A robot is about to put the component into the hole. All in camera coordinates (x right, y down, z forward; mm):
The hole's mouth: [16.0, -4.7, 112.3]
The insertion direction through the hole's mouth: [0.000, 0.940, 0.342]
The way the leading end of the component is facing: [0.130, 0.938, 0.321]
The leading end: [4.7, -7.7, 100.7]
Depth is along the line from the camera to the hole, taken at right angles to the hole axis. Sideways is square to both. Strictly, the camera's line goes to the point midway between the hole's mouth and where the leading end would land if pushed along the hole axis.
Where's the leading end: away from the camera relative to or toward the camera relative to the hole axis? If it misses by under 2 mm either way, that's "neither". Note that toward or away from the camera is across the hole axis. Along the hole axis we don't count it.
toward
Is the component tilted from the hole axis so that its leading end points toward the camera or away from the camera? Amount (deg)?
0°
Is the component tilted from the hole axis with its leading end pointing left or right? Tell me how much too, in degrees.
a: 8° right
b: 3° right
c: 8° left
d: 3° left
a
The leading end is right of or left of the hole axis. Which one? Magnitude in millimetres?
left, 10 mm
